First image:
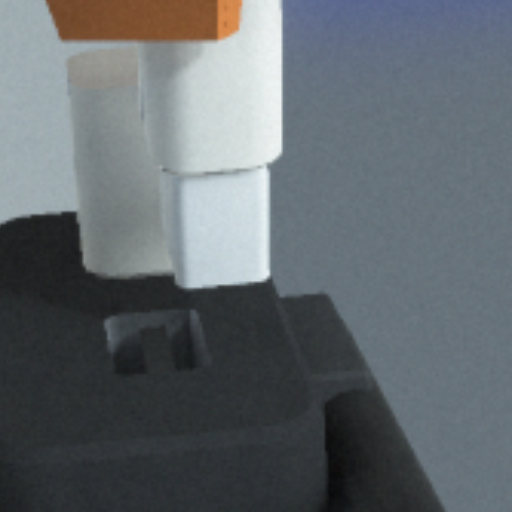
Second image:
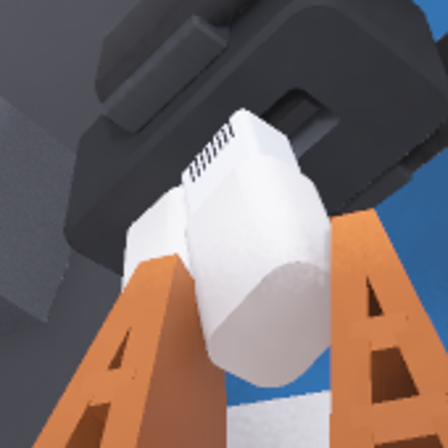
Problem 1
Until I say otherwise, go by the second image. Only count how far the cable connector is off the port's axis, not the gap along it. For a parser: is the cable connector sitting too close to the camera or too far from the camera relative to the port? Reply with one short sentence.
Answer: It is too close to the camera.
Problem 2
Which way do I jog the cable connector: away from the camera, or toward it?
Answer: away
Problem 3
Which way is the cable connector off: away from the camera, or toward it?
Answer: toward
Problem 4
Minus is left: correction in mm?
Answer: 6.3 mm
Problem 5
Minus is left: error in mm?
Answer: -6.3 mm
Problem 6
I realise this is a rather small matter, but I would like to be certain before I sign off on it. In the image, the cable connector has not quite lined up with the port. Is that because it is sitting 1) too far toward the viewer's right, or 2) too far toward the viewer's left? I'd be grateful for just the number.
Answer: 2
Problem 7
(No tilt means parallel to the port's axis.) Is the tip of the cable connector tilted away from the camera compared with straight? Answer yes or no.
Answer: yes
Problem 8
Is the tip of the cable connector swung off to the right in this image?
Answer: No.
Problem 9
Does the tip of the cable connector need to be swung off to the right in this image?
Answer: Yes.
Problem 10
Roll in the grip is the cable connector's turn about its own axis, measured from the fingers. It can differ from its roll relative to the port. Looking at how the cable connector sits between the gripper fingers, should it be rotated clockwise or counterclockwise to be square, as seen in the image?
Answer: Clockwise
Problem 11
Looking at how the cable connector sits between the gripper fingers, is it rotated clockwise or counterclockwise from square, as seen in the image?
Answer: Counterclockwise
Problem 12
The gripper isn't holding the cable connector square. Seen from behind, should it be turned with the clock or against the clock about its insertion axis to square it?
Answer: It should be turned with the clock.
